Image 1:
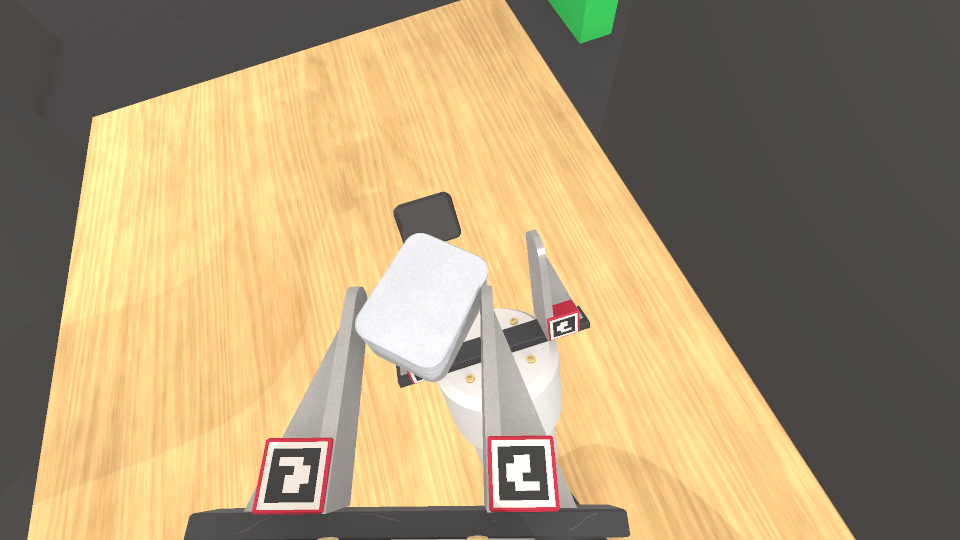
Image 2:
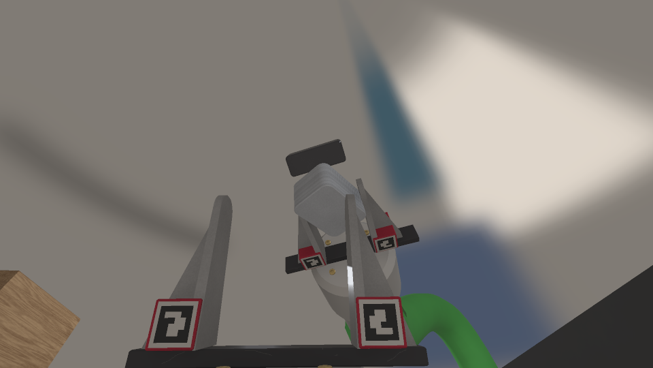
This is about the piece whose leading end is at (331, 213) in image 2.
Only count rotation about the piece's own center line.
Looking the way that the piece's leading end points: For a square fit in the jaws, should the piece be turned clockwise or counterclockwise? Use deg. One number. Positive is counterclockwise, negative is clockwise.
26.6
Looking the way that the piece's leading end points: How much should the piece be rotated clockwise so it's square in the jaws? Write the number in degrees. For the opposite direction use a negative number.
-26.6
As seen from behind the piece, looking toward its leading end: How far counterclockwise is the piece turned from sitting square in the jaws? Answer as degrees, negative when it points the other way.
-26.6
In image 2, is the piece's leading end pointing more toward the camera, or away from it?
Toward
